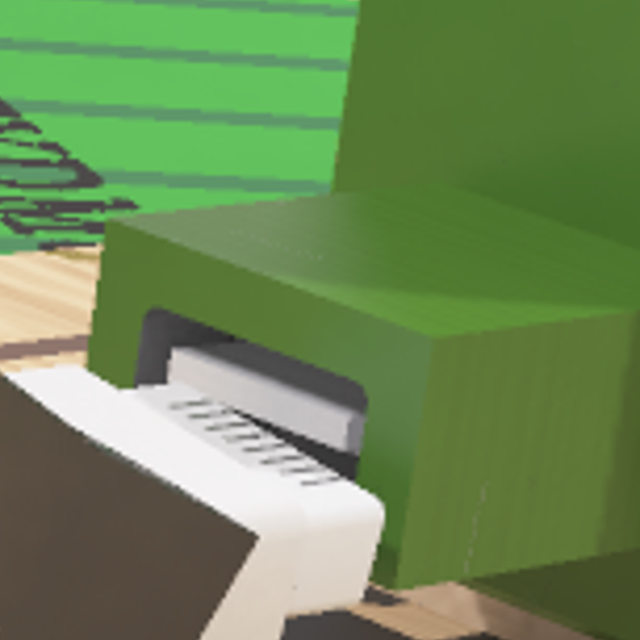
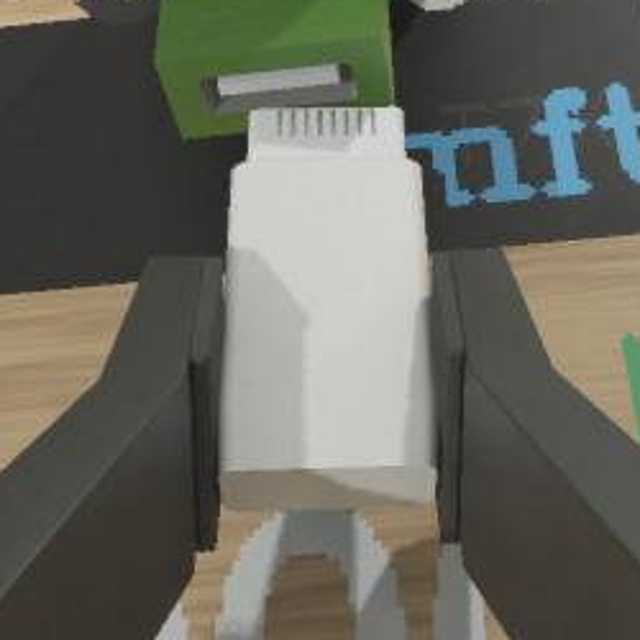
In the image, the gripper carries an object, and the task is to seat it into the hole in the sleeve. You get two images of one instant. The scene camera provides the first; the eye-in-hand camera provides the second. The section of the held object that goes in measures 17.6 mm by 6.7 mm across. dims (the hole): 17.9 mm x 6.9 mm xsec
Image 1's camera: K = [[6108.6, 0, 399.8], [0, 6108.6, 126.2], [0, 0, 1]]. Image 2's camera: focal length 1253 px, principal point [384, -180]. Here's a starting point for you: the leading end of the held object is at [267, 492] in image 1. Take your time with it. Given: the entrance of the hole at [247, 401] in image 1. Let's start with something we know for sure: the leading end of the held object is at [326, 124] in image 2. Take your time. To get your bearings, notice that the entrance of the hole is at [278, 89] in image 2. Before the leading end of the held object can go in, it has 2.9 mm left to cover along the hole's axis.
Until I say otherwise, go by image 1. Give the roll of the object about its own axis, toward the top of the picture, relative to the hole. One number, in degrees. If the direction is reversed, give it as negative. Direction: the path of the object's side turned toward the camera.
-8
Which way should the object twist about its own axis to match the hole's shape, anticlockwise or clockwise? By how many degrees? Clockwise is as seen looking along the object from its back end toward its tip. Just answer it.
Anticlockwise, 8 degrees
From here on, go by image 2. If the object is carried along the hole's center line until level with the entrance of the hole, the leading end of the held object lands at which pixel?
[326, 103]
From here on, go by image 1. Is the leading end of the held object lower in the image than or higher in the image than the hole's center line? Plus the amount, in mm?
Lower, 5 mm
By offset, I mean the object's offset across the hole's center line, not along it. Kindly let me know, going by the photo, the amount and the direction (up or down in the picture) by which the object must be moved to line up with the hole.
Up, 5 mm
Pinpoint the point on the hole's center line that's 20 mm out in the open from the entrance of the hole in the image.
[1, 435]
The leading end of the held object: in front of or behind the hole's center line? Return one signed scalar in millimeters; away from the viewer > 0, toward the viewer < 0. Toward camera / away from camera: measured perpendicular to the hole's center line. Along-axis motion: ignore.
-3
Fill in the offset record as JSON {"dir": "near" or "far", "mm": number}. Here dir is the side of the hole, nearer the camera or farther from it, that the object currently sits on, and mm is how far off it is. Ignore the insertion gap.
{"dir": "near", "mm": 3}
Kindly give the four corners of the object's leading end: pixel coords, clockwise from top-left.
[176, 376], [391, 504], [361, 612], [148, 481]
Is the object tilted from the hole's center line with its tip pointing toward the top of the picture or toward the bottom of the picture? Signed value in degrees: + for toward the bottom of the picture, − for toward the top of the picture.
0
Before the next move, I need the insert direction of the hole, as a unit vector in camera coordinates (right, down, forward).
[0.66, -0.06, 0.75]
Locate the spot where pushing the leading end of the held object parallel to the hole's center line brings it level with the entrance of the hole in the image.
[302, 487]
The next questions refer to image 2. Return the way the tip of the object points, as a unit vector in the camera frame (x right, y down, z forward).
[-0.04, -0.65, 0.76]
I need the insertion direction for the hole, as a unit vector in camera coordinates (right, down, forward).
[-0.05, -0.65, 0.76]
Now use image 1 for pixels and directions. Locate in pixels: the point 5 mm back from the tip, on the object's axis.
[207, 501]
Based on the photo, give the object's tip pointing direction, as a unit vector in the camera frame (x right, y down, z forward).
[0.67, -0.06, 0.74]
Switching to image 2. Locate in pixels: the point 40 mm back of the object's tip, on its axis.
[328, 484]
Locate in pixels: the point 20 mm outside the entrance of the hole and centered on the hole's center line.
[275, 244]
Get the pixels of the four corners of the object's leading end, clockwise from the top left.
[249, 107], [402, 105], [400, 140], [251, 142]
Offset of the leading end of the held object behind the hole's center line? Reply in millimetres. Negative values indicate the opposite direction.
+3
